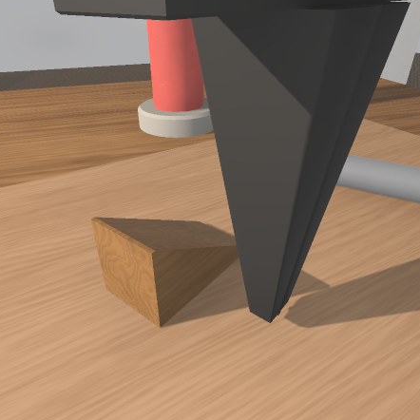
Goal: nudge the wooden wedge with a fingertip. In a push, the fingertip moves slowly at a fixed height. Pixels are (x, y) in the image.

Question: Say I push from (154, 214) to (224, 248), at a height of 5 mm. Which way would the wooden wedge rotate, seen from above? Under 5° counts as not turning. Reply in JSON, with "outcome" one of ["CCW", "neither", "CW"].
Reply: {"outcome": "CW"}
